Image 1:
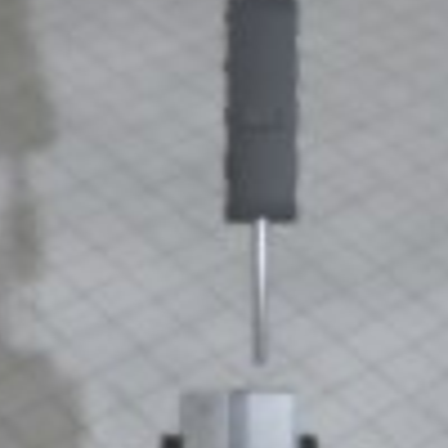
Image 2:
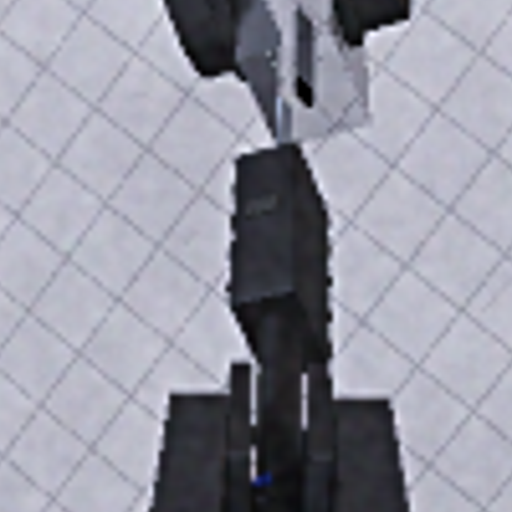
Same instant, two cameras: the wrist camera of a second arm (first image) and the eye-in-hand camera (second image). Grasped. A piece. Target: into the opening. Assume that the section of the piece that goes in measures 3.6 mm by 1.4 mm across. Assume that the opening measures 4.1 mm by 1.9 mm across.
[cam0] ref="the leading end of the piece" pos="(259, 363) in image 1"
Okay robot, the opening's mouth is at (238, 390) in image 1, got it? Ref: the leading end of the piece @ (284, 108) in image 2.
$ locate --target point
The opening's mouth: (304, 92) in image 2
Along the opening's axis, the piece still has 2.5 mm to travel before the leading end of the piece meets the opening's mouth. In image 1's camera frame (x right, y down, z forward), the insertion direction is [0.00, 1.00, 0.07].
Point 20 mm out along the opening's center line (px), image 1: (238, 180)
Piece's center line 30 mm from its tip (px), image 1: (261, 49)
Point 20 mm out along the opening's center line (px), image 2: (304, 212)
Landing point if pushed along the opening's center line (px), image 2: (284, 94)
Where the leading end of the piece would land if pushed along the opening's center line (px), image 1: (259, 390)
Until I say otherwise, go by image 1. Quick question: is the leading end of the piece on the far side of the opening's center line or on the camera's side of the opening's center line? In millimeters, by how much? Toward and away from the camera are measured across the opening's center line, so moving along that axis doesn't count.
Camera's side, 0.5 mm
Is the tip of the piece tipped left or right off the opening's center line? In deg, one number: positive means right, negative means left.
0
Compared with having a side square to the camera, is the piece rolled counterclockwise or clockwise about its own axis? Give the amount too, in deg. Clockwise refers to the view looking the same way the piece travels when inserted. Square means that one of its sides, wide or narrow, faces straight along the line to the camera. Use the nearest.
Hard to tell from this view: somewhere between 20 degrees clockwise and 34 degrees counterclockwise. A closer look or another angle would help.
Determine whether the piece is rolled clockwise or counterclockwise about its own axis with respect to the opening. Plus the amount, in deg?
Hard to tell from this view: somewhere between 19 degrees clockwise and 24 degrees counterclockwise. I'd look again from closer, or from another side.
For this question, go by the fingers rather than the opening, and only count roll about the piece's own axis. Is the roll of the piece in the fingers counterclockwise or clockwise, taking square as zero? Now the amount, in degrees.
Can't tell exactly from this view: probably between 13 degrees clockwise and 29 degrees counterclockwise. A closer look or another angle would help.
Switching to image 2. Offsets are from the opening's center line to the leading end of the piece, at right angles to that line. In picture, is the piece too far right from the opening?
No
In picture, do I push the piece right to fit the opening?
Yes
